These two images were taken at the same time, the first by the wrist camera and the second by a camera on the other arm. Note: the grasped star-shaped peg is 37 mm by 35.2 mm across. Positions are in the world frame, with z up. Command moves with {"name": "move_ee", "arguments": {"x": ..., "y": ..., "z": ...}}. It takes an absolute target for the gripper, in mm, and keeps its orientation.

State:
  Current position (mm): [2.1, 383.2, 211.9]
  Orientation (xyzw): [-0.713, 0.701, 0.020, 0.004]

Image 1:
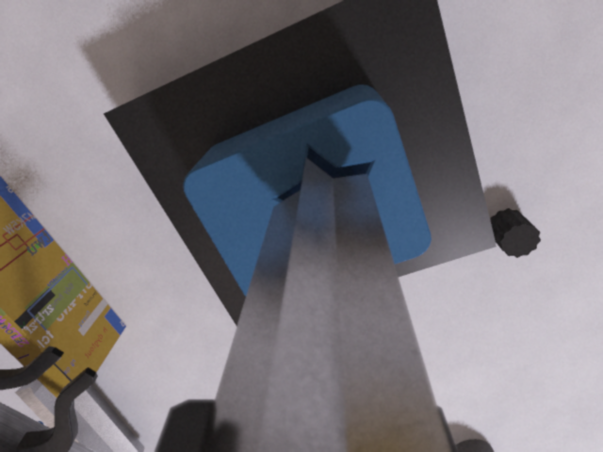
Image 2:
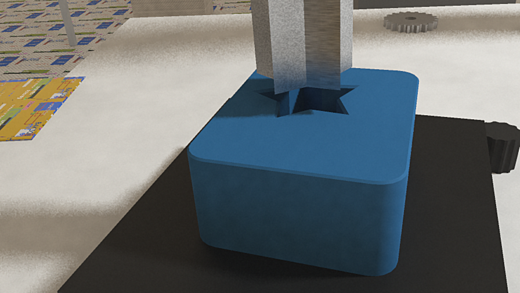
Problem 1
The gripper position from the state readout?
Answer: [2.1, 383.2, 211.9]
